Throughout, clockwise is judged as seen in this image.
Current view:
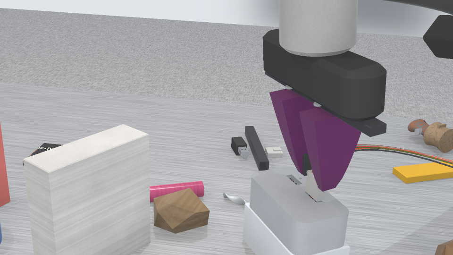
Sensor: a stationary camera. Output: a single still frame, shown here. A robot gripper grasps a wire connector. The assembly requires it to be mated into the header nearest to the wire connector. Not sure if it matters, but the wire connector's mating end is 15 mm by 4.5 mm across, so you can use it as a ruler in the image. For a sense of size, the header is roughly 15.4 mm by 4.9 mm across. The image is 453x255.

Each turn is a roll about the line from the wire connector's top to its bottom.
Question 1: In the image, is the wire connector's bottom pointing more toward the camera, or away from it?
away
